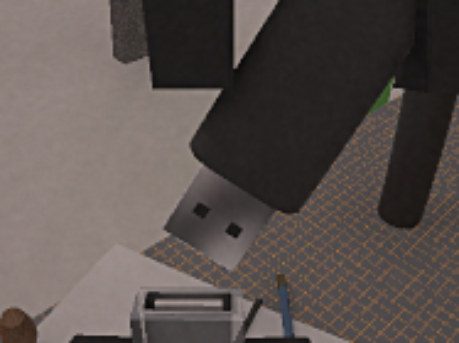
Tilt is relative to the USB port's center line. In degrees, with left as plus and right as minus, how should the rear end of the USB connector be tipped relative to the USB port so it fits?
+32°

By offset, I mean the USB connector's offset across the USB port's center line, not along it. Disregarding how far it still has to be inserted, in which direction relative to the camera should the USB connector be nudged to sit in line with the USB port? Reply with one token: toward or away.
toward

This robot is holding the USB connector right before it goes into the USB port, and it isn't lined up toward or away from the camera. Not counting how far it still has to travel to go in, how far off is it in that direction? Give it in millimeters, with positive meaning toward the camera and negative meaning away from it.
-6.1 mm

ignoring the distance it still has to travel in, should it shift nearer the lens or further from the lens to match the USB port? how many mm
nearer the lens, 6.1 mm

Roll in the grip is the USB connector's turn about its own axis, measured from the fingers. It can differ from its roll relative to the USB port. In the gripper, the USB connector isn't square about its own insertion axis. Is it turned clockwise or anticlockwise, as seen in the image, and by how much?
clockwise, 7°

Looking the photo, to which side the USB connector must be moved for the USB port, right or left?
Left

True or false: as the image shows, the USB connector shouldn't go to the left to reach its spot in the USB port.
False

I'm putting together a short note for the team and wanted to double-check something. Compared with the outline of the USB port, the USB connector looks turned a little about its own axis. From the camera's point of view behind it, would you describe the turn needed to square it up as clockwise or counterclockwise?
Counterclockwise
